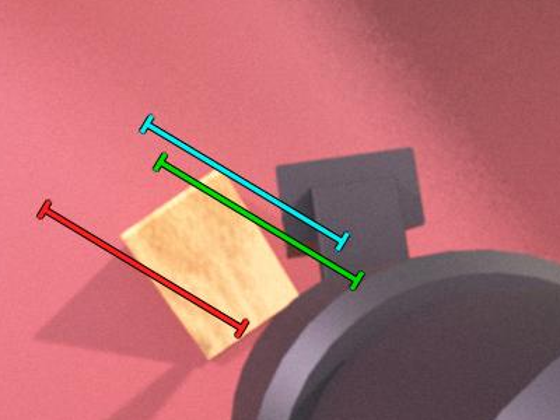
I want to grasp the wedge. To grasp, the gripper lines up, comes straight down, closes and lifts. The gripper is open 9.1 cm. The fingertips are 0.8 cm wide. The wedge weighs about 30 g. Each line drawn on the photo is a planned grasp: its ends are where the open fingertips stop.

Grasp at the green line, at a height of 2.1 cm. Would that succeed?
No.
